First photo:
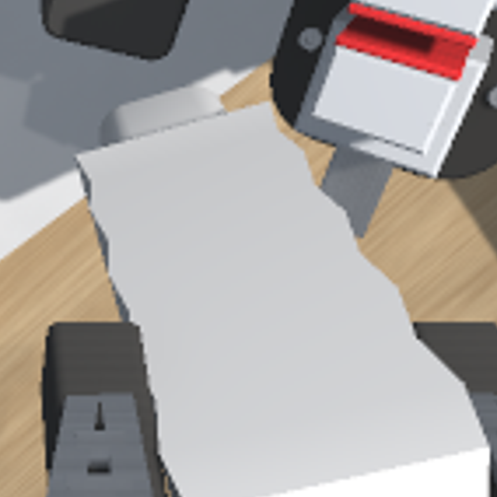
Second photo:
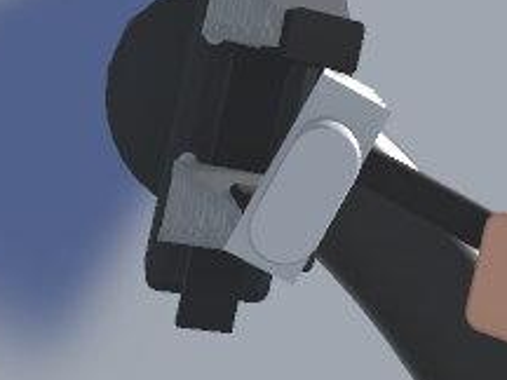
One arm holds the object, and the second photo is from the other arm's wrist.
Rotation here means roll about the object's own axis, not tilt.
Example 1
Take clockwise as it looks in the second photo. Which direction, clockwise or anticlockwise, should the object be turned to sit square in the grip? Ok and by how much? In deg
Anticlockwise, 17°
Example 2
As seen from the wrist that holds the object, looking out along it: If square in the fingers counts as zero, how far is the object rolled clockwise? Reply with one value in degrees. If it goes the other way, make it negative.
-17
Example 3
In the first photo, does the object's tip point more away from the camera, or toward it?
Away
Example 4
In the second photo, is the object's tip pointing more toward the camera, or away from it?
Toward
